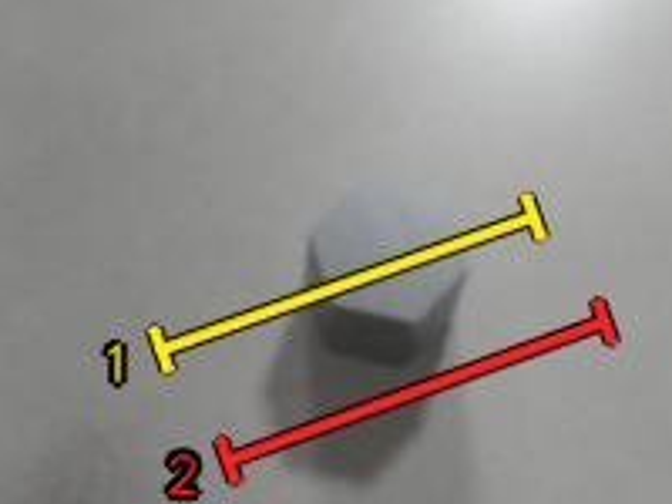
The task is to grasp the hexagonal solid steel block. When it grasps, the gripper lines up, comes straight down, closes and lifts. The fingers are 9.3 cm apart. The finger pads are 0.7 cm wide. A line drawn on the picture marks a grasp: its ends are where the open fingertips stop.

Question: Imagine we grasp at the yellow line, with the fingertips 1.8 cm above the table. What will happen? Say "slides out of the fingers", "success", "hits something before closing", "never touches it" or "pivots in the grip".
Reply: success
